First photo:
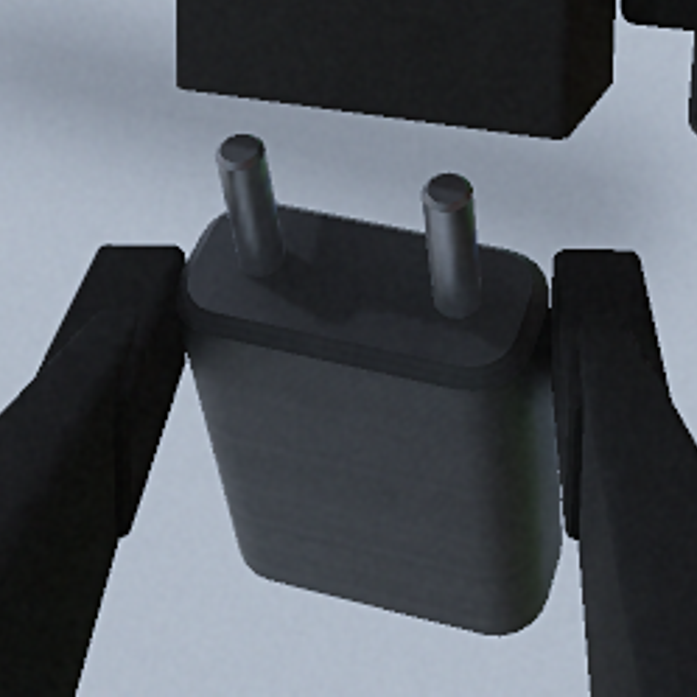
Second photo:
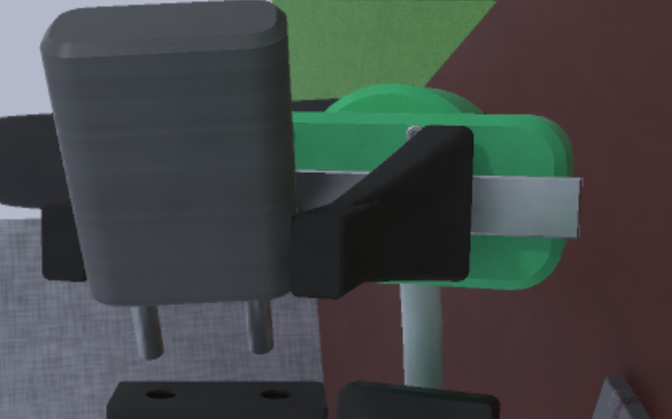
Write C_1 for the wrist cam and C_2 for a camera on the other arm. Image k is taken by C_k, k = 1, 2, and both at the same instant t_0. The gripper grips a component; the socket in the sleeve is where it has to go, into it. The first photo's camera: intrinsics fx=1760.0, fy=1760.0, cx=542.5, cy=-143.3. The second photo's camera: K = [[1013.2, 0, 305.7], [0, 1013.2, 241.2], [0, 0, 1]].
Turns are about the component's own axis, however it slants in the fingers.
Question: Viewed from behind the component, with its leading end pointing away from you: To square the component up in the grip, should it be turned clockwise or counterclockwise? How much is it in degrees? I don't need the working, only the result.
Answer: 17 deg clockwise

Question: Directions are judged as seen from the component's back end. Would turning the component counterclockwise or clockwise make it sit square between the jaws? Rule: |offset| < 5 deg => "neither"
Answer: Clockwise
